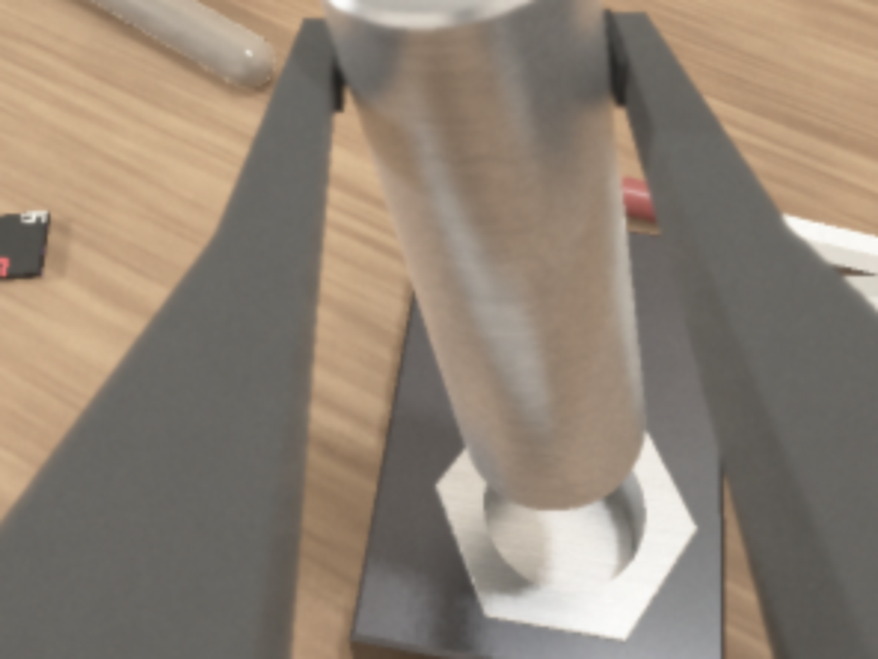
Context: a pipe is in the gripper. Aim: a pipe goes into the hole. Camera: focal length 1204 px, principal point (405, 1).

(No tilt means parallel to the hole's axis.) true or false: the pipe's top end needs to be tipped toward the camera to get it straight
true

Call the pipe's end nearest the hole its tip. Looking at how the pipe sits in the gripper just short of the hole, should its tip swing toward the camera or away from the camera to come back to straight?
Its tip should swing 2° away from the camera.

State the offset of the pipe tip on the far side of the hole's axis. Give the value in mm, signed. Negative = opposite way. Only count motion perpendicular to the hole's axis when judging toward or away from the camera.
-2.8

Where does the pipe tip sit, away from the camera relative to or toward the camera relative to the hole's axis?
Toward

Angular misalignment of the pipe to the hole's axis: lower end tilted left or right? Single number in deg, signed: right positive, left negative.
11

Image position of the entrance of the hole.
(564, 505)

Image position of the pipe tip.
(553, 420)

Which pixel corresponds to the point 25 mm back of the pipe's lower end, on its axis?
(537, 348)

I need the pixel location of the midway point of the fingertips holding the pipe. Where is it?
(473, 32)

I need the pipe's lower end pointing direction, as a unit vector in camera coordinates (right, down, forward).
[0.19, 0.72, 0.67]

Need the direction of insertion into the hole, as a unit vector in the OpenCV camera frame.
[0.02, 0.67, 0.75]

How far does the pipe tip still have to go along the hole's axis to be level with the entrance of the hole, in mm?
47.9 mm

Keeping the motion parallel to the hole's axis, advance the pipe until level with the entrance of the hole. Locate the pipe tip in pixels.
(536, 511)
